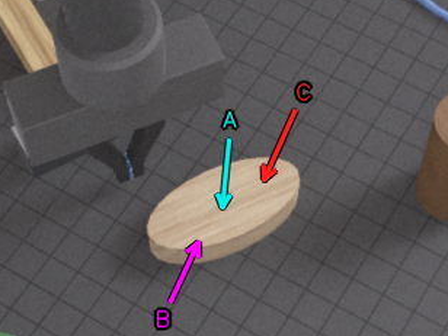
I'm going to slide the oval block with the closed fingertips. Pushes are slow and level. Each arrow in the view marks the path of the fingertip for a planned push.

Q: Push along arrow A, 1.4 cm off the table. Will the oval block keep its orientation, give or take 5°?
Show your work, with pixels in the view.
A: The push goes from (229, 139) to (222, 207).
In the view, it goes mostly down.
The center of mass is at (224, 210).
The push's line passes through the center of mass.
Pushing down, through the center of mass, slides it with almost no turn.
Answer: Yes
